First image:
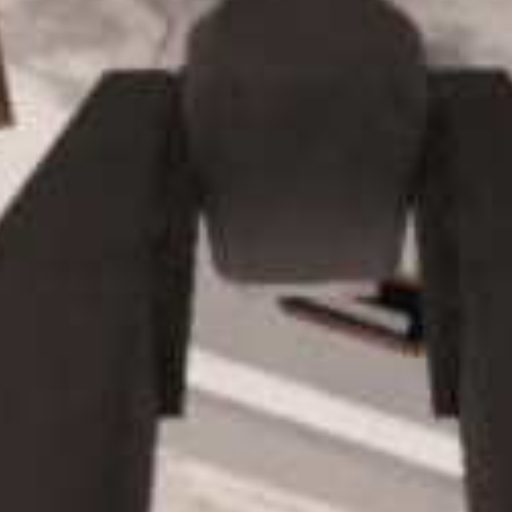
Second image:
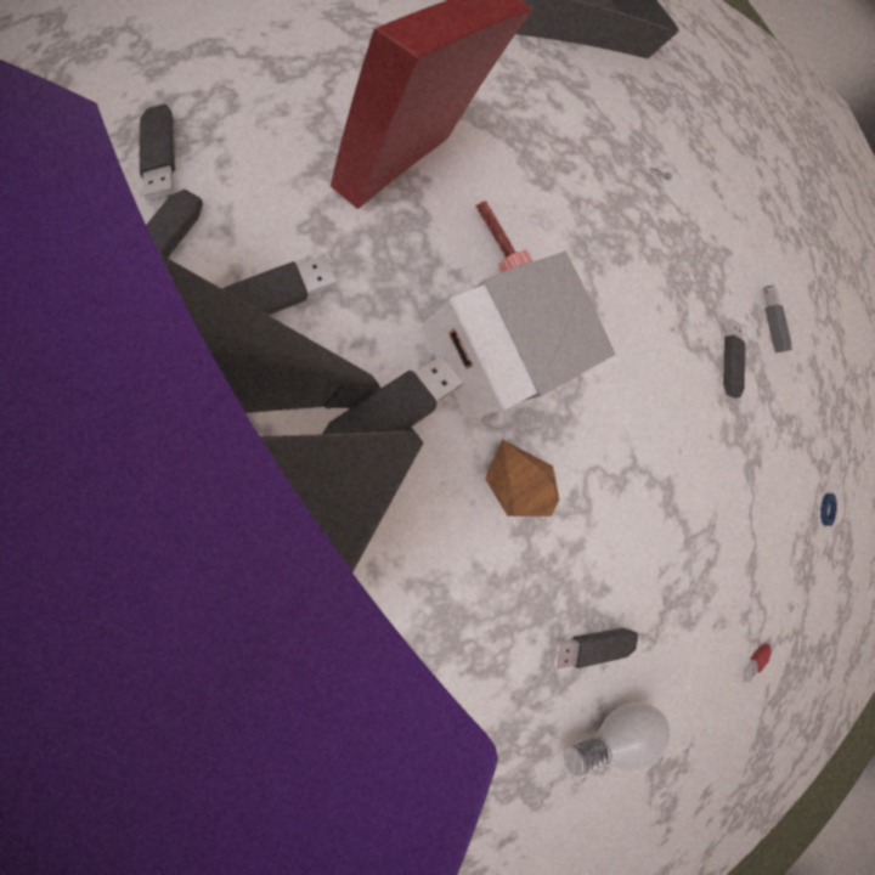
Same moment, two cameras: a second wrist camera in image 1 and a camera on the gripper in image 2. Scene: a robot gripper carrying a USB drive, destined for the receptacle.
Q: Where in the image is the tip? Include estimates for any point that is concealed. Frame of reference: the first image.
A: [306, 271]
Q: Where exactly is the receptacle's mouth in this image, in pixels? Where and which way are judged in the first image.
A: [360, 297]
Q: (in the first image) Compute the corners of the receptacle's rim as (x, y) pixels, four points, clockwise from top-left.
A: [302, 247], [435, 292], [420, 348], [285, 302]
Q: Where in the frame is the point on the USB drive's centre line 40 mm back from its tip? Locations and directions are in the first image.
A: [304, 95]
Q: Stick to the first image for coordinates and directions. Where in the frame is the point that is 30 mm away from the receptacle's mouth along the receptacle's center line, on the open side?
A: [417, 212]
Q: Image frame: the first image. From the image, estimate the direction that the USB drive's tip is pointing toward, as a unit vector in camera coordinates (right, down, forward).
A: [0.02, 0.51, 0.86]
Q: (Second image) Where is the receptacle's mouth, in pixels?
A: [460, 348]
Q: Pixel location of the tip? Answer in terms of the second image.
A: [451, 370]
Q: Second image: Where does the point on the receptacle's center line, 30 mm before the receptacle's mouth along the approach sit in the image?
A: [383, 384]
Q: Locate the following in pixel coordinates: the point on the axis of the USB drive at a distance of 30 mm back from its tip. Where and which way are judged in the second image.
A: [378, 419]
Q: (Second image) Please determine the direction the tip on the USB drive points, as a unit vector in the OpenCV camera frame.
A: [0.78, -0.55, 0.30]
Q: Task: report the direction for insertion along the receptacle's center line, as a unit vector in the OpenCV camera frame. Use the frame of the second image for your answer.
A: [0.83, -0.44, 0.34]
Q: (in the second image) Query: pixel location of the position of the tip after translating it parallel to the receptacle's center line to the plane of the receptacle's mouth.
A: [468, 362]
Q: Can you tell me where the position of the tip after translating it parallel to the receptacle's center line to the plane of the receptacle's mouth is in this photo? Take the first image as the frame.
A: [298, 289]
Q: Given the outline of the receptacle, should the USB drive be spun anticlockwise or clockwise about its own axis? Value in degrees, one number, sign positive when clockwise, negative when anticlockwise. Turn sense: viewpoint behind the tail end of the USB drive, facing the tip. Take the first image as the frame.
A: +17
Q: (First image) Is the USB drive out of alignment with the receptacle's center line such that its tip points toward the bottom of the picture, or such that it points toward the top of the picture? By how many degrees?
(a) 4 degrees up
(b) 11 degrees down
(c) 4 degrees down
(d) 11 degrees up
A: c
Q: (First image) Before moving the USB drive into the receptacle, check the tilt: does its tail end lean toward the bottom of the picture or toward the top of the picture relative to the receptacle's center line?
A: Up
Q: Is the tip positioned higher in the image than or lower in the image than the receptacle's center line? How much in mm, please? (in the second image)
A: Lower, 5.6 mm
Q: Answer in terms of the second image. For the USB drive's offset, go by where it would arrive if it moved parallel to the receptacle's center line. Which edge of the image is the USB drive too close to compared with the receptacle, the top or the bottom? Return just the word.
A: bottom
